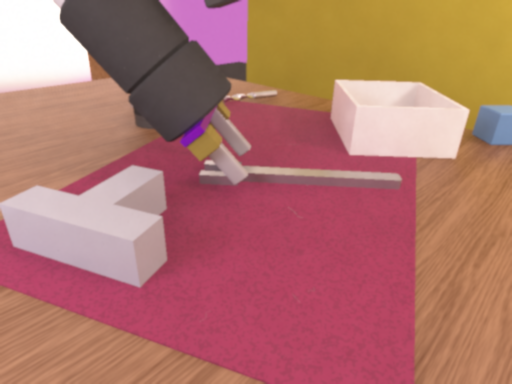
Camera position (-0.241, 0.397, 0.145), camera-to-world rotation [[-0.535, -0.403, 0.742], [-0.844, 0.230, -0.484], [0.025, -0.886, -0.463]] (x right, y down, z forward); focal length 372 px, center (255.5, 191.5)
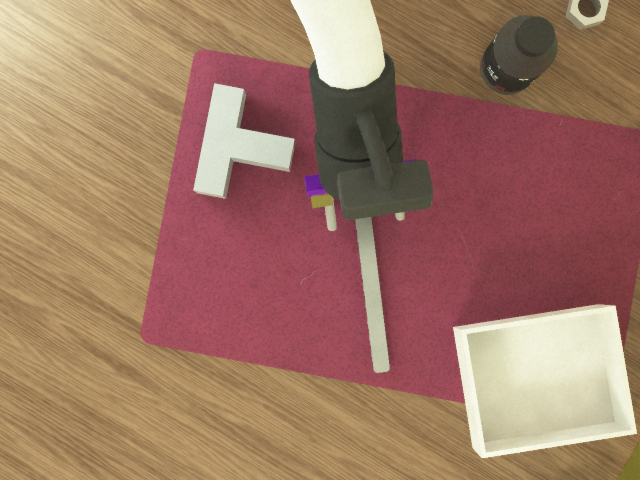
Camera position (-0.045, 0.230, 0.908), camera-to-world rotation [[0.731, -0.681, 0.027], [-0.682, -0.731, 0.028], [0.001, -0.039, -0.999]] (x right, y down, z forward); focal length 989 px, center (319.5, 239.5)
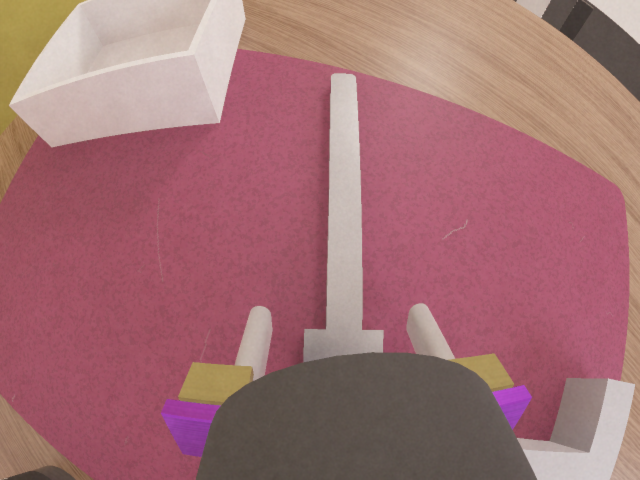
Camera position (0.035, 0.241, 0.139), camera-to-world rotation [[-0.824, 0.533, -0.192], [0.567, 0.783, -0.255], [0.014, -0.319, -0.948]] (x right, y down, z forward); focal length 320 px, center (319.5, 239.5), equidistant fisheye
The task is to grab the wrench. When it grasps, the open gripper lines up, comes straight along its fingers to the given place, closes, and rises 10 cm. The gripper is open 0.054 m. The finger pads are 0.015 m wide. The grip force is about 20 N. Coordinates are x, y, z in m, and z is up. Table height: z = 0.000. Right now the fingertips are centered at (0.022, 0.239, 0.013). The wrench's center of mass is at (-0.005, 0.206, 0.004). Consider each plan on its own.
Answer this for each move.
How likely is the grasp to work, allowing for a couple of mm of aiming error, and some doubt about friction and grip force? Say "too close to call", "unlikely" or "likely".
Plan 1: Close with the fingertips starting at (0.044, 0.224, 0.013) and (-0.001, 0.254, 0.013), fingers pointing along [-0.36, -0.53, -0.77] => unlikely
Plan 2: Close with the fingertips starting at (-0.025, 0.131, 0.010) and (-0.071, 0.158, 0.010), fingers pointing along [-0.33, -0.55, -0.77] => too close to call
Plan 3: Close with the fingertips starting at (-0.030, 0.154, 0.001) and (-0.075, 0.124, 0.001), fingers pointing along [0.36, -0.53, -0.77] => unlikely
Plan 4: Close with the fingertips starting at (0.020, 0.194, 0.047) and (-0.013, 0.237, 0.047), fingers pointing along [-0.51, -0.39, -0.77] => unlikely
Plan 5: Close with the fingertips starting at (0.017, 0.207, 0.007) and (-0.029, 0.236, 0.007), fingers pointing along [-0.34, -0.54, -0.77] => likely
